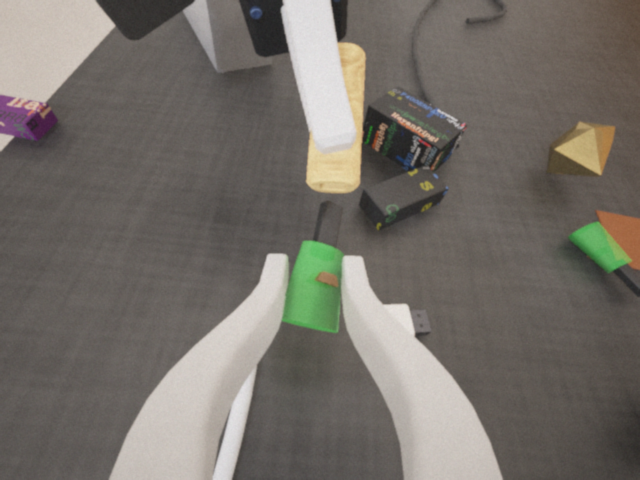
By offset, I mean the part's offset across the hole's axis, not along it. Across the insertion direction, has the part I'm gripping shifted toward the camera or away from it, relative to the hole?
It has shifted away from the camera.

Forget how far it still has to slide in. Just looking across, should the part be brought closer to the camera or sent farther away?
closer

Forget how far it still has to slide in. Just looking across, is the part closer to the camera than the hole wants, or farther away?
farther away

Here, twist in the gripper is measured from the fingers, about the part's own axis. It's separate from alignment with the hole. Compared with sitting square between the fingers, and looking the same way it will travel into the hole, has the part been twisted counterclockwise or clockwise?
clockwise

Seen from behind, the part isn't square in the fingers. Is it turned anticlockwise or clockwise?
clockwise

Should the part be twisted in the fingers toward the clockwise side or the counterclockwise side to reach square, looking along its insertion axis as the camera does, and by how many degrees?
the counterclockwise side, 32 degrees

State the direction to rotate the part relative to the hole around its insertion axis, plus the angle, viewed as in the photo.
counterclockwise, 34°

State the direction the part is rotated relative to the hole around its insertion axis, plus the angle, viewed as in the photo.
clockwise, 34°

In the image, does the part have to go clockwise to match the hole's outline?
No.

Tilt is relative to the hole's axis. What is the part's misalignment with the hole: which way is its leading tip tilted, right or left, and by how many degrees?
Right, 7 degrees

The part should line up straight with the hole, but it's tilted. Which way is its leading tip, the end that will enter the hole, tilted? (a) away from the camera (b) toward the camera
a
